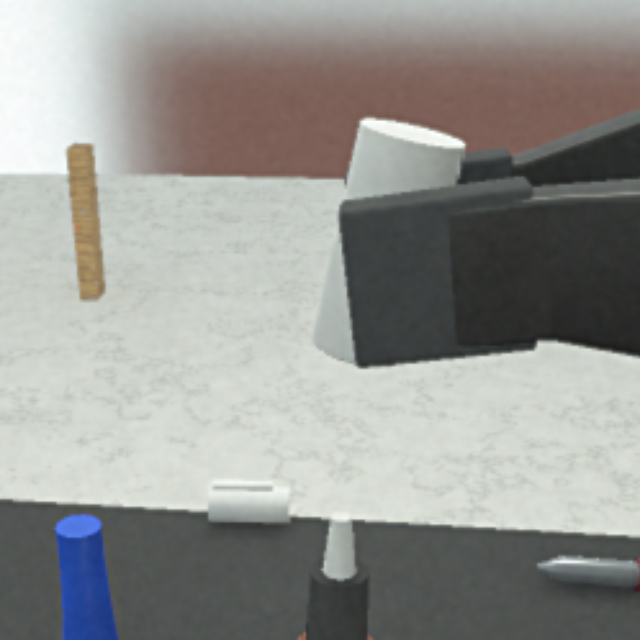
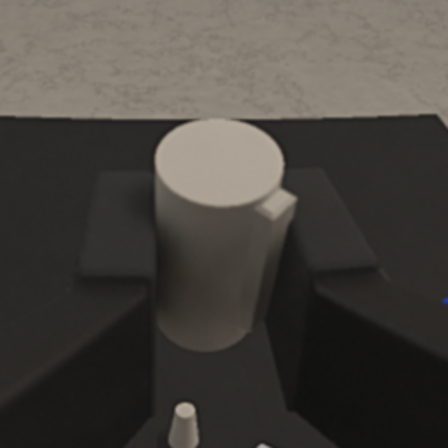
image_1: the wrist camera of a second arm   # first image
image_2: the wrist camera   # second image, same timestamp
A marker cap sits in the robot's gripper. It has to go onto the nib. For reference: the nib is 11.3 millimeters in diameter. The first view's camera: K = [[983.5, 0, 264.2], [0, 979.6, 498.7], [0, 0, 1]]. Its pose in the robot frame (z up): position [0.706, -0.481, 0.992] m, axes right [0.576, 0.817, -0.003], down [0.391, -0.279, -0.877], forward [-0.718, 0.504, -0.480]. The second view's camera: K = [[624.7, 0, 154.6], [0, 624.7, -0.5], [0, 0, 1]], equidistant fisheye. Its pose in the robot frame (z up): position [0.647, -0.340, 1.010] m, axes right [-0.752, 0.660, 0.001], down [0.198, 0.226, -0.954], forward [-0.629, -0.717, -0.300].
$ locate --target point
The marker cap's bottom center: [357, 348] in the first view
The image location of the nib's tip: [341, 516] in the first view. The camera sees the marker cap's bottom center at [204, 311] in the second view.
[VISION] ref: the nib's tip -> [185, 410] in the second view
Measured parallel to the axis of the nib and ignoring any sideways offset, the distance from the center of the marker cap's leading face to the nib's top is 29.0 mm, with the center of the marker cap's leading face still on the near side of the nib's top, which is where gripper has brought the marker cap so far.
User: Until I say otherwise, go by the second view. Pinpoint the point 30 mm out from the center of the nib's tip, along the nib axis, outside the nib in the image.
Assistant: [191, 300]

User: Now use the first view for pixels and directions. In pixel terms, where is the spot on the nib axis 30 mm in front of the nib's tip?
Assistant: [348, 346]

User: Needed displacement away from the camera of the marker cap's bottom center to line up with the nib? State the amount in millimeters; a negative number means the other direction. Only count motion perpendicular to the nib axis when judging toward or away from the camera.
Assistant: -1.9

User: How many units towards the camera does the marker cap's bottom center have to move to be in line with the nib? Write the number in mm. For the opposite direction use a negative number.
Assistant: 1.9

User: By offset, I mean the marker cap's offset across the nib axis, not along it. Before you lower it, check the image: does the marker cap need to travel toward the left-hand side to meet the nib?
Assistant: Yes

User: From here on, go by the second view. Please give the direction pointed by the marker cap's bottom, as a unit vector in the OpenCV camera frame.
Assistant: [0.00, 0.88, 0.48]

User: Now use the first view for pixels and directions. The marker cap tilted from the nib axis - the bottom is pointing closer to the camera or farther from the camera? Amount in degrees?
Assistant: 0°

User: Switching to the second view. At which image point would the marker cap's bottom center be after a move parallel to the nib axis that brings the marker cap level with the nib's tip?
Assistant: [196, 416]

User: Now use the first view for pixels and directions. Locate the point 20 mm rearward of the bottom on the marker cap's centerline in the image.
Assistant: [390, 221]

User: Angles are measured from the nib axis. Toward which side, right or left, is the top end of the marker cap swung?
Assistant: right

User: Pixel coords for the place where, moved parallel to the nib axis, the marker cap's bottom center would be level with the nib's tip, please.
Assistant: [350, 511]

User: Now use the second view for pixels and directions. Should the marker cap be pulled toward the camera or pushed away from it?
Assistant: pushed

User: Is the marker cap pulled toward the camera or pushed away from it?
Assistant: pulled
